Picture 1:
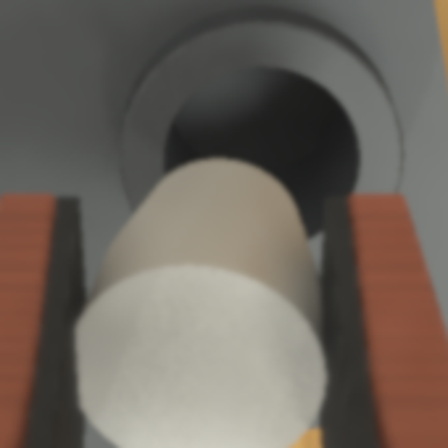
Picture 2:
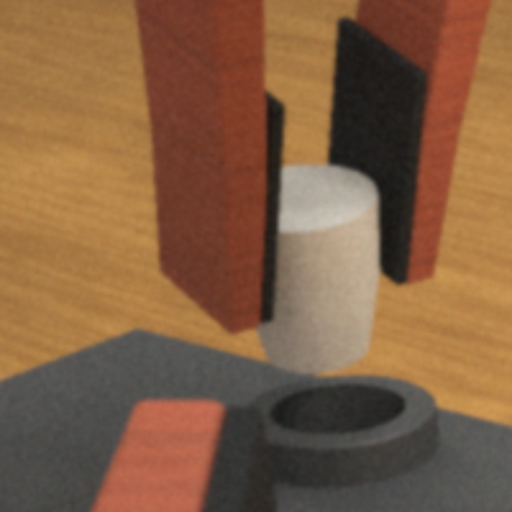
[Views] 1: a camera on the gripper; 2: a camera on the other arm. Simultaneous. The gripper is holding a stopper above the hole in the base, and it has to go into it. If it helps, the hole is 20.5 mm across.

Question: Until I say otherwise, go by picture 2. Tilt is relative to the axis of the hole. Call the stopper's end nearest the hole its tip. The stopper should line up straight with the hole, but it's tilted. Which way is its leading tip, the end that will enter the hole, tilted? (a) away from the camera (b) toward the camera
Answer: a

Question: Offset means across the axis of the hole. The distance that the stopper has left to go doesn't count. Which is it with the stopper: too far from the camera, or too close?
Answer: Too close to the camera, 5 mm.

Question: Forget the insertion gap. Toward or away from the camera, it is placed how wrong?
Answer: Too much toward the camera

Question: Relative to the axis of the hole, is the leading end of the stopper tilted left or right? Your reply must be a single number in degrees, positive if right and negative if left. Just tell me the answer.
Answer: 1
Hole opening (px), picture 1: (262, 161)
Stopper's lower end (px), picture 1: (221, 229)
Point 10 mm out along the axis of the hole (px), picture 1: (266, 196)
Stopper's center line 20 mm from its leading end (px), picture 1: (200, 348)
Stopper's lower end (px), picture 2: (317, 347)
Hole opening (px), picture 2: (338, 408)
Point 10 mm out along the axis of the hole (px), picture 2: (332, 345)
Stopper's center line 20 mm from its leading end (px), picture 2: (303, 222)
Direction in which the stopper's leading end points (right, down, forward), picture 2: [0.03, 0.80, 0.60]
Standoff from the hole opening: 11 mm
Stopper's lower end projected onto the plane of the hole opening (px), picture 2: (324, 421)
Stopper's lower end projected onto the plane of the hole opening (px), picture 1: (220, 186)

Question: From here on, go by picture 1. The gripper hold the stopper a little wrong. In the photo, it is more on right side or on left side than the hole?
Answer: Left side

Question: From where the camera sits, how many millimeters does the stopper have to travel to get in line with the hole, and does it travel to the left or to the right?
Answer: 5 mm, to the right
